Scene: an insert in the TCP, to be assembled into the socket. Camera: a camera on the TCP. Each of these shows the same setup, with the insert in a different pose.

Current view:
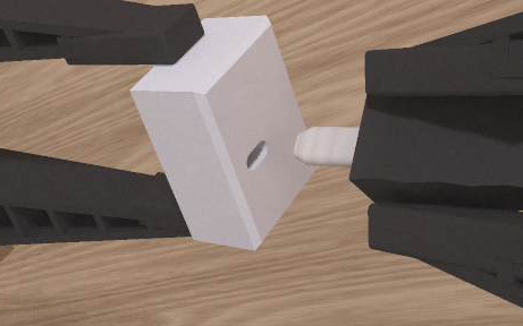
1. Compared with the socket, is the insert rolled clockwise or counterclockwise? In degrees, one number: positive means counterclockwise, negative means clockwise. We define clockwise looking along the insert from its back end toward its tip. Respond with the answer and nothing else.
30
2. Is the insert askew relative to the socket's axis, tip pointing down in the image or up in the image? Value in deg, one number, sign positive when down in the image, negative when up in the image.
2
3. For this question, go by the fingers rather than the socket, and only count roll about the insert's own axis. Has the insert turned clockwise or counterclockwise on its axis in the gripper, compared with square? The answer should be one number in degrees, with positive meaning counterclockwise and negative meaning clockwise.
-27
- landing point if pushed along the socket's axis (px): x=245, y=141

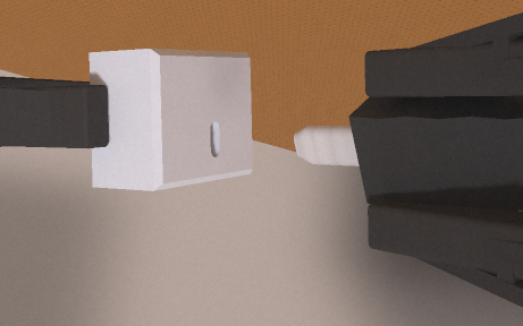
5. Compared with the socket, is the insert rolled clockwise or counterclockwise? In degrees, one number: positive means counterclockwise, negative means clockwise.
22
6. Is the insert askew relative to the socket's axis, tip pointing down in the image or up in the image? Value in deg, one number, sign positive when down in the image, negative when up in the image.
0
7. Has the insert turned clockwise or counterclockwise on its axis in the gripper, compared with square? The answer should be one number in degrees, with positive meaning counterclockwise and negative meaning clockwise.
22
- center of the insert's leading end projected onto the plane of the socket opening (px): x=183, y=142
